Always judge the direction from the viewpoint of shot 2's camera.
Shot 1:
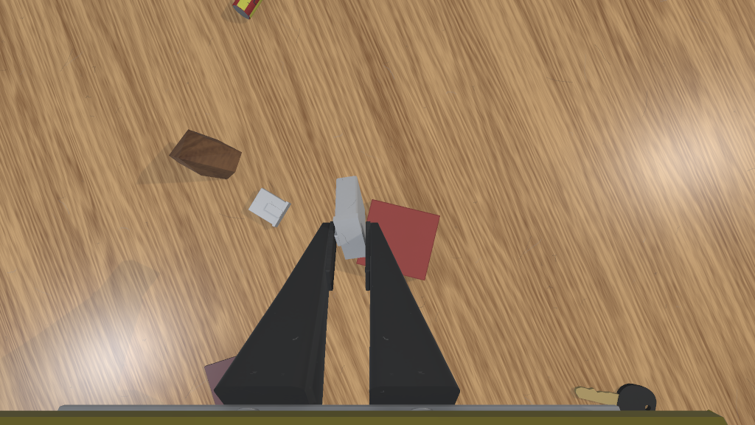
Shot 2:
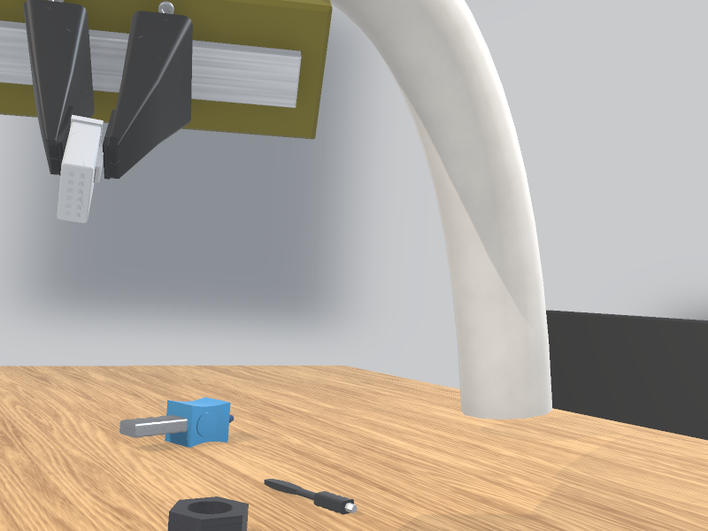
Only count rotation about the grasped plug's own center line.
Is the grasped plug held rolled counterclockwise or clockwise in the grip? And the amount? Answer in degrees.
8.9 deg clockwise
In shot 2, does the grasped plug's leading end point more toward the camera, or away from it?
Toward
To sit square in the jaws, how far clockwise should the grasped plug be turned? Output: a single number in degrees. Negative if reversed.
-8.9
